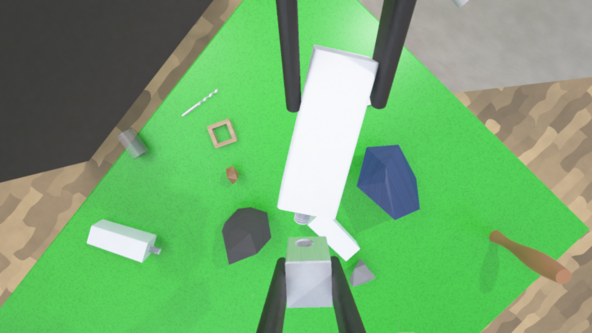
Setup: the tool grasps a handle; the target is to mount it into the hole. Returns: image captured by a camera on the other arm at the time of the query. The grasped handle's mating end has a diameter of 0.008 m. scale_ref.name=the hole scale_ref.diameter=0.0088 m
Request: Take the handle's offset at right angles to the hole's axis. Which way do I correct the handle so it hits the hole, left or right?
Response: right
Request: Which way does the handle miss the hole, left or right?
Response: left
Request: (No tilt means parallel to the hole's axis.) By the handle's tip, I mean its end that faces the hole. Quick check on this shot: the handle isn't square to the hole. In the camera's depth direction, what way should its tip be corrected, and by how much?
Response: Toward the camera, 16°
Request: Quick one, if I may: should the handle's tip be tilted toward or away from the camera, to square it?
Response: Toward
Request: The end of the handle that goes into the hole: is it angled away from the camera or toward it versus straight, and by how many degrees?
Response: Away from the camera, 16°
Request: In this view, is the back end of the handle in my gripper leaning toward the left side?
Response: No
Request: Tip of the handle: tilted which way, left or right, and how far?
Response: 14° to the left
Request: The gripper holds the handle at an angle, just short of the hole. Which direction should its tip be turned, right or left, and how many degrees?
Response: Right, 14 degrees
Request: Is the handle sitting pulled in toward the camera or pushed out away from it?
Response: Pulled in toward the camera, 3.9 mm.
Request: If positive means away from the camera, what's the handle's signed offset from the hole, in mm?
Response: -3.9 mm
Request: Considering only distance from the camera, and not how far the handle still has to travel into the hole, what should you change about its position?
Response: Move it farther from the camera
